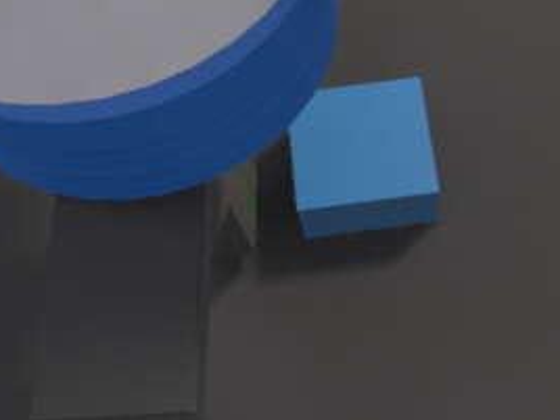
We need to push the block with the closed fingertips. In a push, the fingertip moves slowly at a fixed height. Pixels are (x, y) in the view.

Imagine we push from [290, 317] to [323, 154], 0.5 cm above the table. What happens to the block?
It slides, and turns clockwise by about 55° (seen from above).
